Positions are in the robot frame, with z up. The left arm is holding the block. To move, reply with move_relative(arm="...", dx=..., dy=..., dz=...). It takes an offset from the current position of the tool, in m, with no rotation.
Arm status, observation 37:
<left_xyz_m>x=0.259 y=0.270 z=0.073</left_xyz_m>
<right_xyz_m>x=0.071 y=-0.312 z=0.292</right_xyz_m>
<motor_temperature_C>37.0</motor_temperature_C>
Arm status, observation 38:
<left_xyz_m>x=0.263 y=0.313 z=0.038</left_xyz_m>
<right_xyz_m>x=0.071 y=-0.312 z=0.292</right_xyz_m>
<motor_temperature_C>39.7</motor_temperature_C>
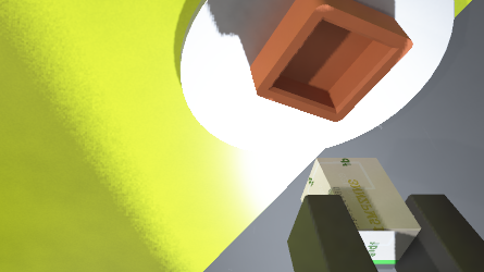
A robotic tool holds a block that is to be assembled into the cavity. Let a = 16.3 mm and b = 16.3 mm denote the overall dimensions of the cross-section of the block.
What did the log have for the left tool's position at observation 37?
x=0.259 y=0.270 z=0.073
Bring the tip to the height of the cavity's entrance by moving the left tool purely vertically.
move_relative(arm="left", dx=0.000, dy=0.000, dz=-0.007)
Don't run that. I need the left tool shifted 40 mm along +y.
move_relative(arm="left", dx=0.000, dy=0.040, dz=0.000)
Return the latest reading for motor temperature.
39.7 C
